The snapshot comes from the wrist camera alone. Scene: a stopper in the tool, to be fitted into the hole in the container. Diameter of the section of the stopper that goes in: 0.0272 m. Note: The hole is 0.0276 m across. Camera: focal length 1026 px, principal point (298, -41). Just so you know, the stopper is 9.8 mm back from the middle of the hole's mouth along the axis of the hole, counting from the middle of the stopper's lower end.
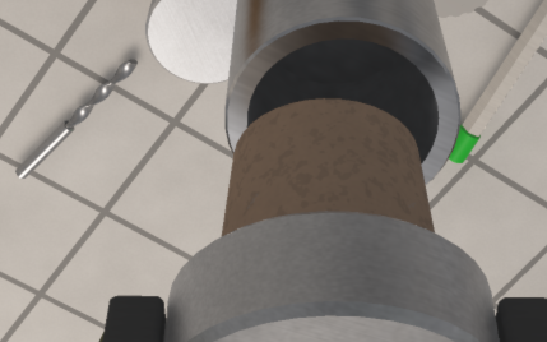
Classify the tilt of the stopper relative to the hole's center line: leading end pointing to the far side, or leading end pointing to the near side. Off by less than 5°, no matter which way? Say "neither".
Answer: Near side

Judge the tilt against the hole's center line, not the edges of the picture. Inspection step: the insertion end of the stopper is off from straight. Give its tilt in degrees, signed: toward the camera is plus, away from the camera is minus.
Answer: 15°

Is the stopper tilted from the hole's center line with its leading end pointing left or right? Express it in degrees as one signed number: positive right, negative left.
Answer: 1
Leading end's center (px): (326, 161)
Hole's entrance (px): (342, 122)
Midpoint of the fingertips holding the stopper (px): (329, 326)
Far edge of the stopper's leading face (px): (330, 217)
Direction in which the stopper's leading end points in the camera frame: [0.00, -0.64, 0.77]
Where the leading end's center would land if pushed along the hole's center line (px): (324, 120)
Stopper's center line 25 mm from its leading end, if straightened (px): (331, 294)
